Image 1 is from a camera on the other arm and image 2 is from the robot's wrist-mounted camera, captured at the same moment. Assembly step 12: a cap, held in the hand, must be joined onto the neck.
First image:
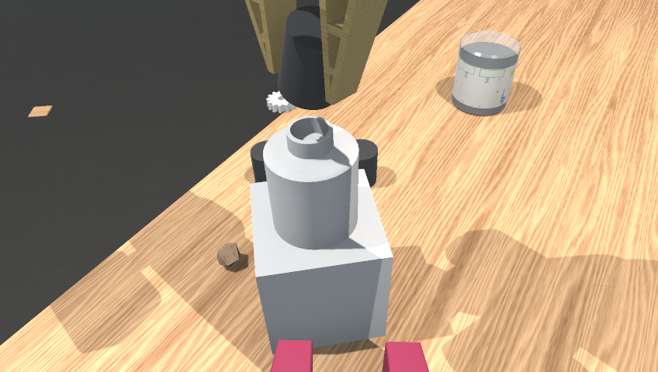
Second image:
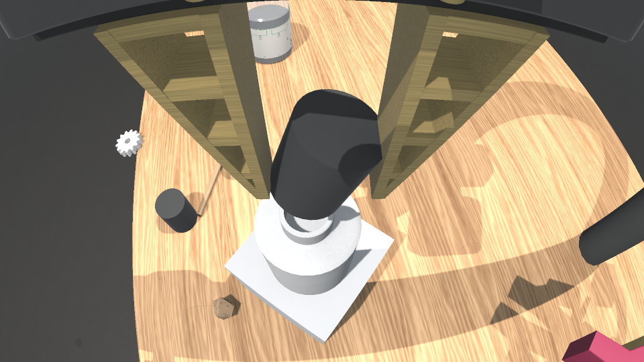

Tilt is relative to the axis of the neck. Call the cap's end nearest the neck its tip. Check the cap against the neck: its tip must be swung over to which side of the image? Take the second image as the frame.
Right
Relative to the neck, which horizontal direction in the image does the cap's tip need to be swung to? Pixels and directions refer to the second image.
Right
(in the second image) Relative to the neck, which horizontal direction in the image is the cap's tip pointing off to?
Left
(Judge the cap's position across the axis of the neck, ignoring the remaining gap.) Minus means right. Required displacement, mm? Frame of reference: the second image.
1 mm
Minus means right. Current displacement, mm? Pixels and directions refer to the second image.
-1 mm
